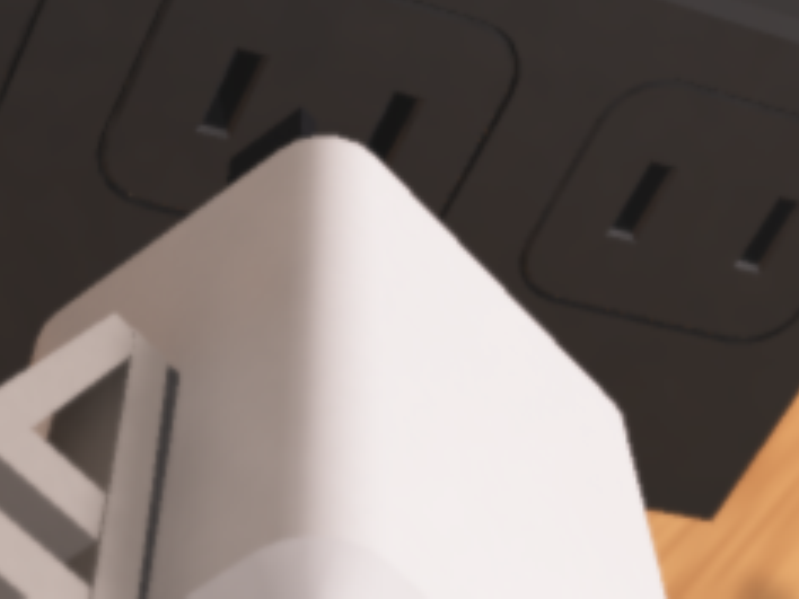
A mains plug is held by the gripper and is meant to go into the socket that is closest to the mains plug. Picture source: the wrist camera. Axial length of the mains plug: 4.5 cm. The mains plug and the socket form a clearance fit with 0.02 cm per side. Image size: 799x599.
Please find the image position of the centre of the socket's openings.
[312, 114]
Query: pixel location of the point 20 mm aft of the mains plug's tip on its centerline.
[333, 418]
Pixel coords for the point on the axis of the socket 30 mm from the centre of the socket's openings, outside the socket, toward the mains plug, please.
[402, 444]
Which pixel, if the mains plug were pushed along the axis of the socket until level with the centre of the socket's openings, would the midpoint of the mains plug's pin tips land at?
[311, 114]
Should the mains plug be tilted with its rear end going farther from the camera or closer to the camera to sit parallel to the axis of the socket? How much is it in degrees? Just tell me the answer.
7° farther
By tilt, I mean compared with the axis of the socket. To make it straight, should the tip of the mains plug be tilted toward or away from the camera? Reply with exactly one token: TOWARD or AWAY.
TOWARD
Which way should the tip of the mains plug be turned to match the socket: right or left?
Left
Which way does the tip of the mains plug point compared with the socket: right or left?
Right
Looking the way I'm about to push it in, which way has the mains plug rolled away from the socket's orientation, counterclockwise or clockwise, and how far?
Clockwise, 26°.
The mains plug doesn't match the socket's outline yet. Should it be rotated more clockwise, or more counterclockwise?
It should be rotated more counterclockwise.
